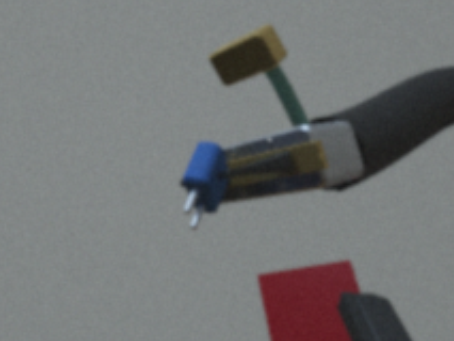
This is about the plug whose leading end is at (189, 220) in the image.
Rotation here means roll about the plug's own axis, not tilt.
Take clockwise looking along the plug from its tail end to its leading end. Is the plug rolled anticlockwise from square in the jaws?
Yes
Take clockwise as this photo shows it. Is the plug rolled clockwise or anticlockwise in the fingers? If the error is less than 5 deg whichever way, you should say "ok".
Clockwise
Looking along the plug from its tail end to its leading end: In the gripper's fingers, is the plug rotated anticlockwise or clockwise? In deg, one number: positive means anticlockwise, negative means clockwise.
32
